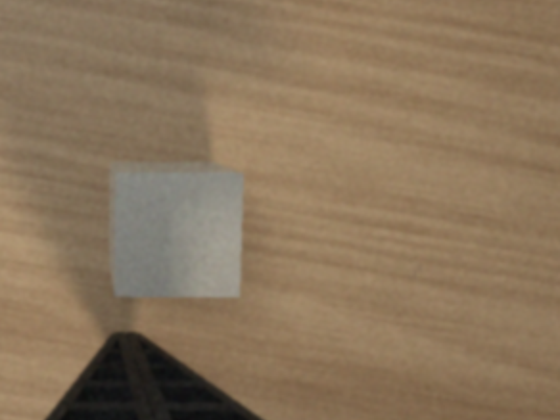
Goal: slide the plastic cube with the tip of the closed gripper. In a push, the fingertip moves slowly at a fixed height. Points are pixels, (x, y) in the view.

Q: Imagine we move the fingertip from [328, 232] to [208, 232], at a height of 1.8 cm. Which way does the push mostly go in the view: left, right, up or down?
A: left

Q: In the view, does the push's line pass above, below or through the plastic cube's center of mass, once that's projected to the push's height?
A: Through it

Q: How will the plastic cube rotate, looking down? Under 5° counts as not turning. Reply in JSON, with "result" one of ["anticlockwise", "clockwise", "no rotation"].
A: {"result": "no rotation"}
